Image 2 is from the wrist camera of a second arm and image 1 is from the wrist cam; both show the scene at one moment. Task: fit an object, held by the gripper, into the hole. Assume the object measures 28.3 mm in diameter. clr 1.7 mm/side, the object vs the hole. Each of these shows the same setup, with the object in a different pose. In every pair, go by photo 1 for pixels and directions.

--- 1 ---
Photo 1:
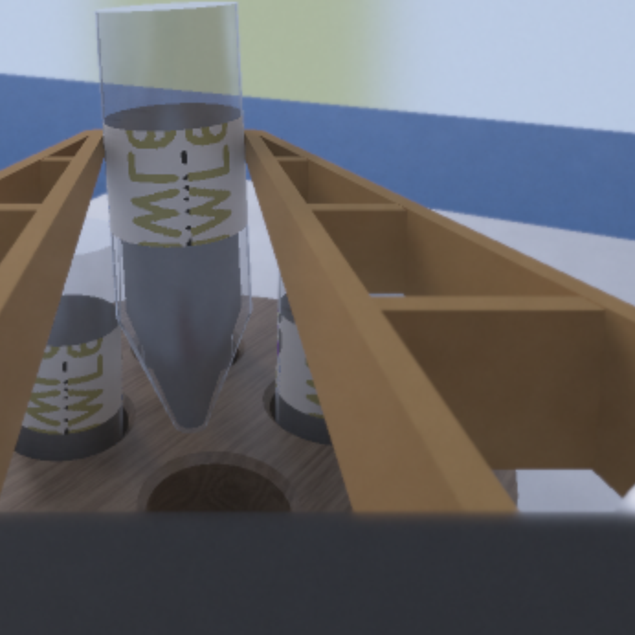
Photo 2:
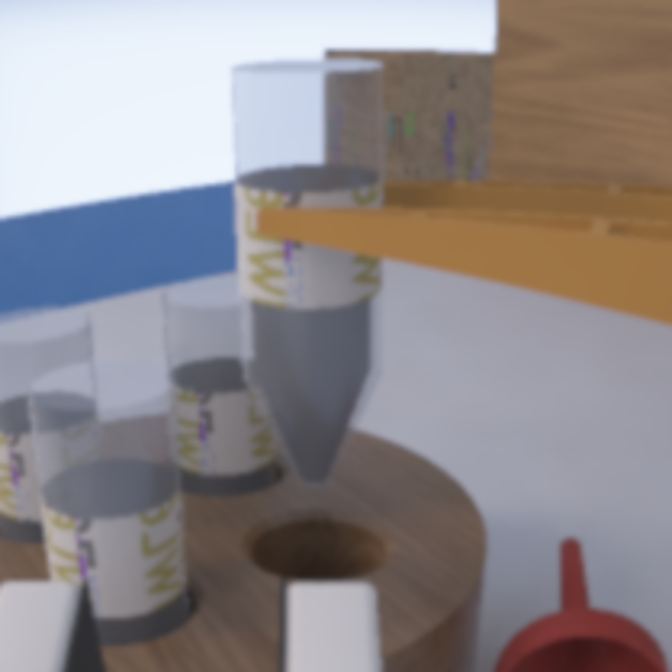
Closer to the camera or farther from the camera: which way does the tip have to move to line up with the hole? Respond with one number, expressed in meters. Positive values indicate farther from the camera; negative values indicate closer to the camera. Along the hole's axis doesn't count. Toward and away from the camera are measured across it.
0.001

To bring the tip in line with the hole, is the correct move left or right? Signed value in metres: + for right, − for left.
0.006

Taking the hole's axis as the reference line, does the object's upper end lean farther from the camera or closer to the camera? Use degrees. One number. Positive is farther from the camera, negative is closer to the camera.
0
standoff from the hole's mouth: 0.019 m

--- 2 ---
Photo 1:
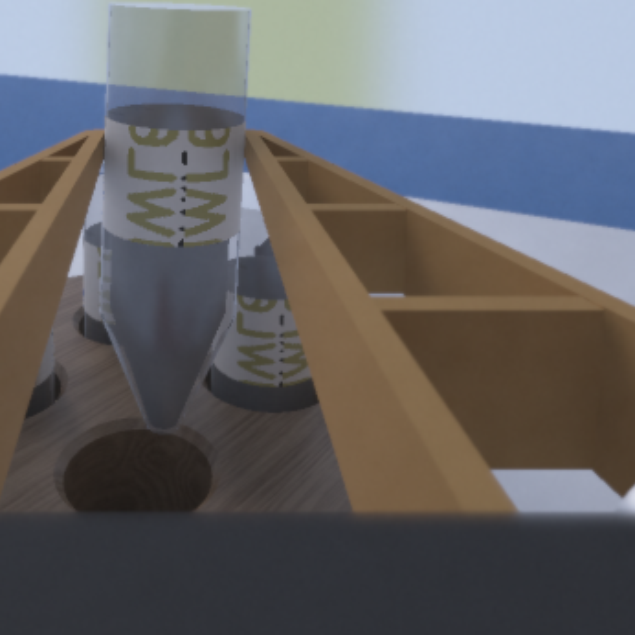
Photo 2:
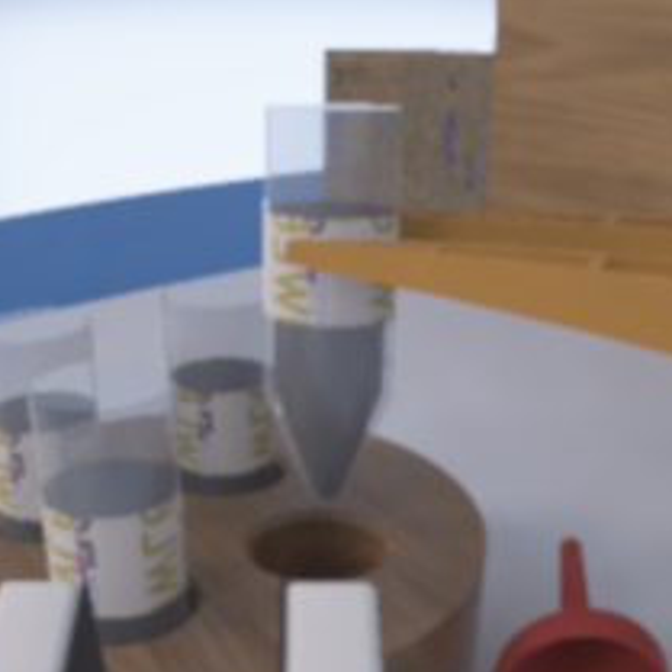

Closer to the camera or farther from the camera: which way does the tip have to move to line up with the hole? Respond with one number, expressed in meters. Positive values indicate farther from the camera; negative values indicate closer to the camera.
0.000

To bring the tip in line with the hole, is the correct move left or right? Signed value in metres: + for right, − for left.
-0.005

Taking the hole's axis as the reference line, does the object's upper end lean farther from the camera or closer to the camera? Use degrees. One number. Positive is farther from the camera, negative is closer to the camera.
0
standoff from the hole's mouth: 0.010 m

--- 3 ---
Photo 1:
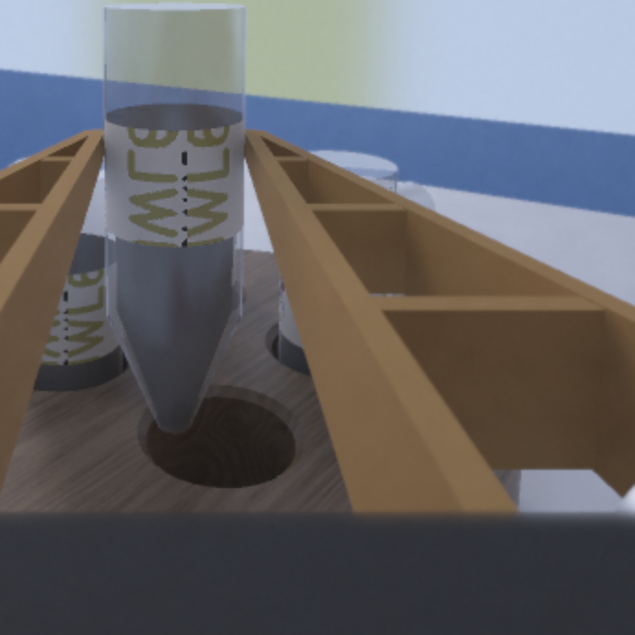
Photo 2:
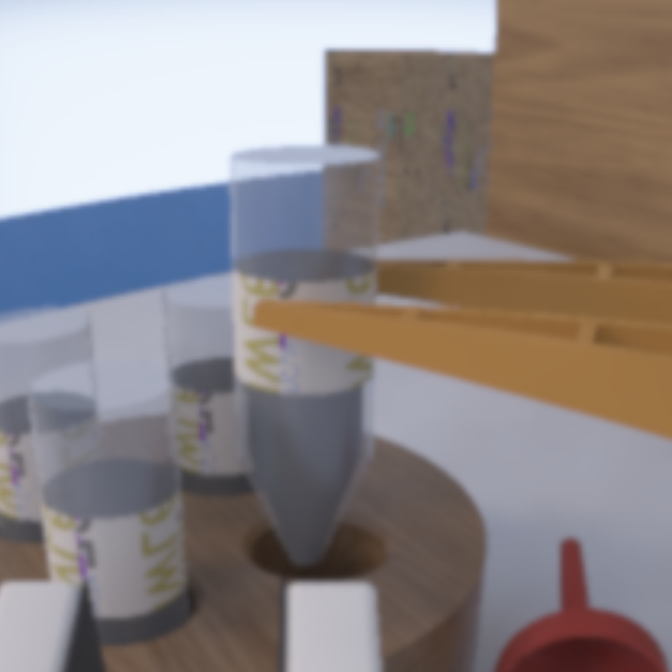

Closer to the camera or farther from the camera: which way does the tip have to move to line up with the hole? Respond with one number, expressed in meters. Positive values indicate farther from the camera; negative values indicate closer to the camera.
0.001

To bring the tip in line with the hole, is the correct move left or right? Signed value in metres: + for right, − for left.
0.010

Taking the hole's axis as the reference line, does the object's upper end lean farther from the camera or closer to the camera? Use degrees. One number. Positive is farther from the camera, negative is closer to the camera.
0
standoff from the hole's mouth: 0.002 m

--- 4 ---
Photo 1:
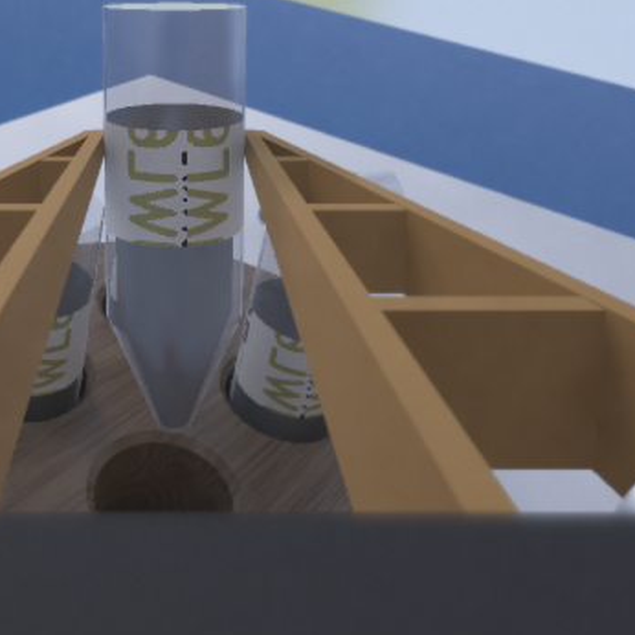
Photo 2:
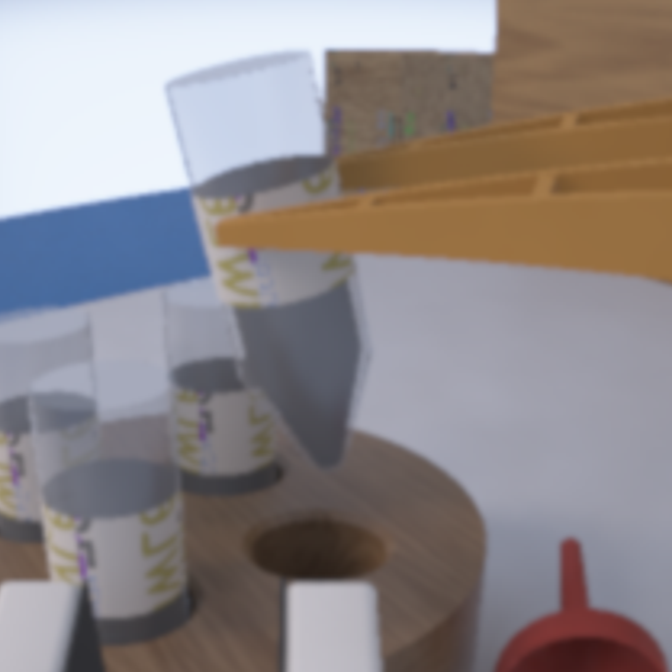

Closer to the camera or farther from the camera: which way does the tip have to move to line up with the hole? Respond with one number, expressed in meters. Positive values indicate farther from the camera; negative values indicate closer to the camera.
0.003

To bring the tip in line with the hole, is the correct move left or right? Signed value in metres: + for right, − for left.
0.001

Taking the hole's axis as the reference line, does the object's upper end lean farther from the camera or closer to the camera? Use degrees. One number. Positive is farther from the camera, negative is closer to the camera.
8
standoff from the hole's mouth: 0.021 m

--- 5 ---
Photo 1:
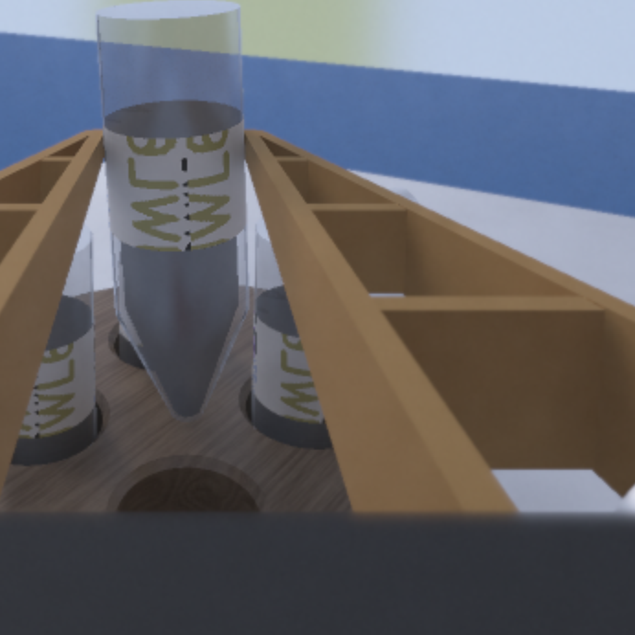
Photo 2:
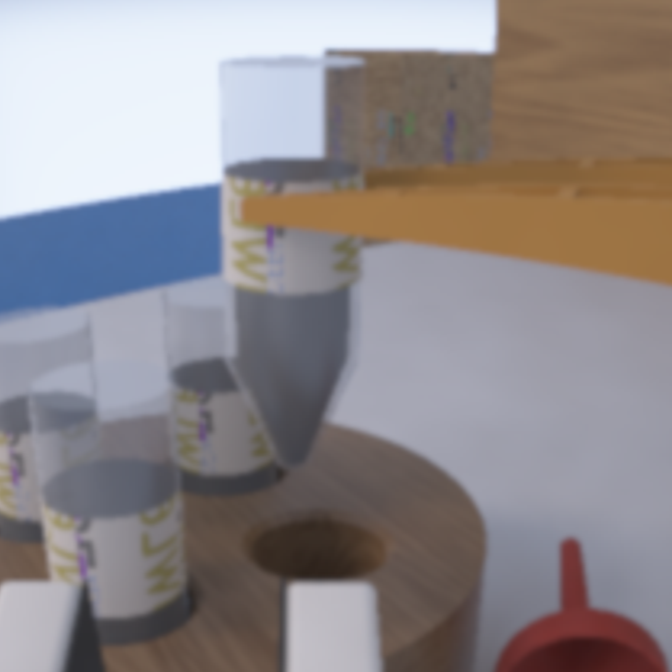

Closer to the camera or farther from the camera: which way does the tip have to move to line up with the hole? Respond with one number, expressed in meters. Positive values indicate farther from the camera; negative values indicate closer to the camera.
-0.006

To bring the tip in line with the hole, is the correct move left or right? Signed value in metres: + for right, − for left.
0.000

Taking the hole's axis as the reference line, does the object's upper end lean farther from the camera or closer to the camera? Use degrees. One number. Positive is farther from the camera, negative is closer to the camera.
-1
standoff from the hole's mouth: 0.020 m

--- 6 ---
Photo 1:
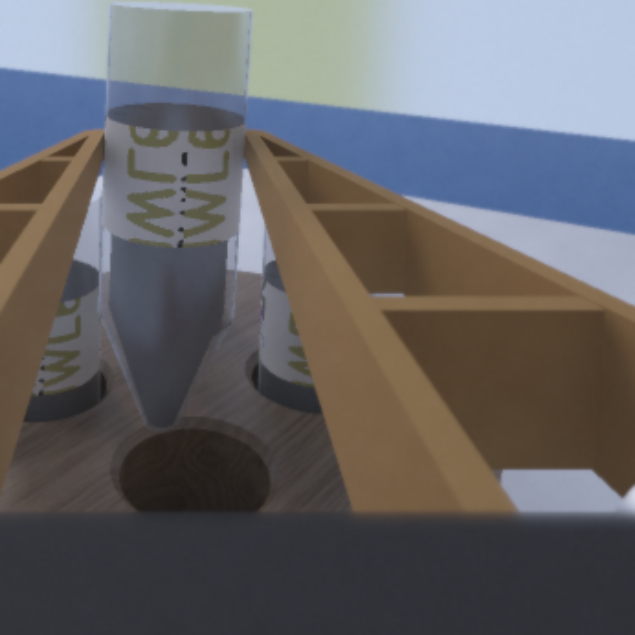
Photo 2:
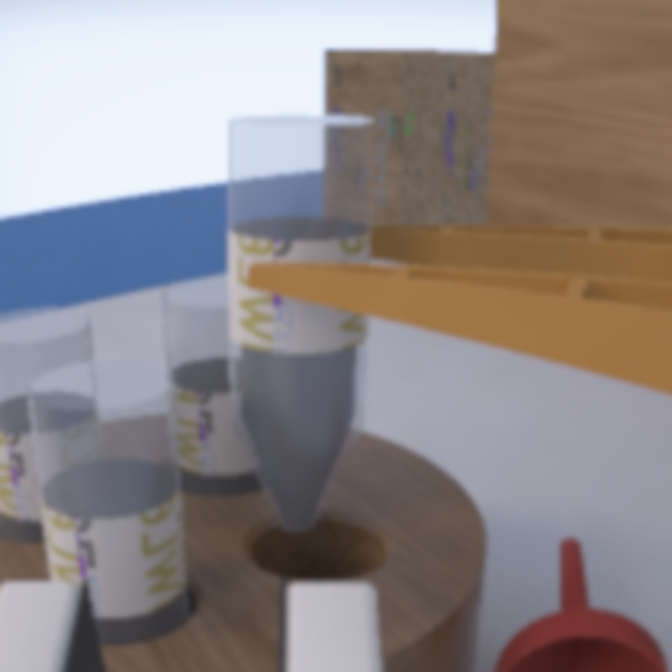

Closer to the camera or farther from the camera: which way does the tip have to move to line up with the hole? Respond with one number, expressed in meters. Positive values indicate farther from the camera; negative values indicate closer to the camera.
-0.002

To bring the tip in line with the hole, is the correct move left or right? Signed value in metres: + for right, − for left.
0.007

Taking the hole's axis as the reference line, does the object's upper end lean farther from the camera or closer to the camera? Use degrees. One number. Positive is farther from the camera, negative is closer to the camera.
0
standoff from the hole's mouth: 0.008 m
